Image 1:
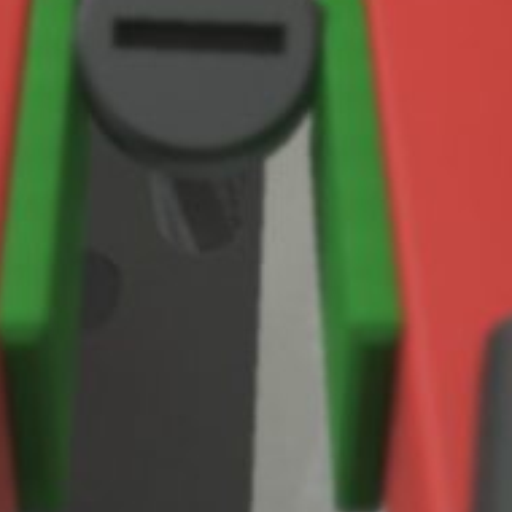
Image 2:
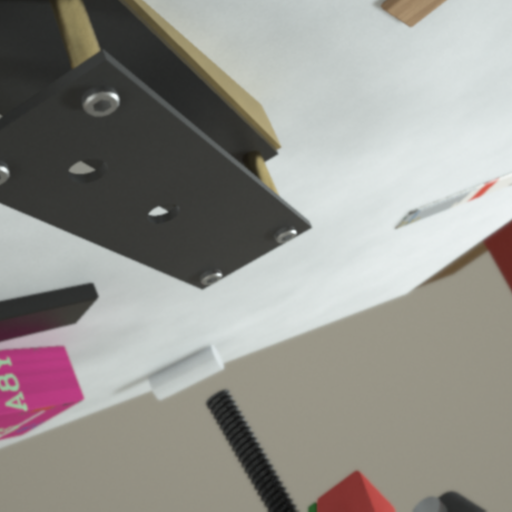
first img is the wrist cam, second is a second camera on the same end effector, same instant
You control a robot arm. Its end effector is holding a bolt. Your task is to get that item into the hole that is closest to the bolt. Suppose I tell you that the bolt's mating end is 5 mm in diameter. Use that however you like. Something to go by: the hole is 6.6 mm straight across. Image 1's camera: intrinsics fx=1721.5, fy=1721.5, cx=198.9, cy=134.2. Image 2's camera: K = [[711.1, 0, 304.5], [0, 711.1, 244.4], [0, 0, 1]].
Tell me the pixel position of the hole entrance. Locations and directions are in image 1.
(81, 290)
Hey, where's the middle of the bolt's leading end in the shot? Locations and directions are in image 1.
(199, 214)
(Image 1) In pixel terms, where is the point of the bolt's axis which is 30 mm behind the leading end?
(199, 76)
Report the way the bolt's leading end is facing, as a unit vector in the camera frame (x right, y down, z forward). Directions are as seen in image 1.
[0.00, 0.23, 0.97]
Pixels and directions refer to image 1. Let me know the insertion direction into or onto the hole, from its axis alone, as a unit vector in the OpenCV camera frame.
[-0.17, 0.18, 0.97]
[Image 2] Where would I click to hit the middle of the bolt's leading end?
(216, 396)
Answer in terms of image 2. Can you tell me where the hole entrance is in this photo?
(163, 214)
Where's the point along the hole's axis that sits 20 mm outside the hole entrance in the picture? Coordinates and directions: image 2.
(195, 302)
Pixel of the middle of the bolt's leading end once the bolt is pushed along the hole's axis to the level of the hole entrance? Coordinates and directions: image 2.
(155, 222)
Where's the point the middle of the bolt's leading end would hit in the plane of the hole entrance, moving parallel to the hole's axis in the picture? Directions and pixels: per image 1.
(117, 277)
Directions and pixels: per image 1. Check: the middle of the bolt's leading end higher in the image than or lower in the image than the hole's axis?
Higher
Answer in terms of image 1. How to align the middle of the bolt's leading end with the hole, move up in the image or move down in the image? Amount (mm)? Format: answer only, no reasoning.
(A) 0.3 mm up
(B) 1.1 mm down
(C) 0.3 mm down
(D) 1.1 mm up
B
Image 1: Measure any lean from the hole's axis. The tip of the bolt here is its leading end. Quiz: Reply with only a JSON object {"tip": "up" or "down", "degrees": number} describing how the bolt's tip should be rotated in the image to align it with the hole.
{"tip": "up", "degrees": 3}
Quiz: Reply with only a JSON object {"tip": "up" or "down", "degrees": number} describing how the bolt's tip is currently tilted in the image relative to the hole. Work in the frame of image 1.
{"tip": "down", "degrees": 3}
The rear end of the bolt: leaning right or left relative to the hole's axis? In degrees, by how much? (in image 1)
Left, 10°
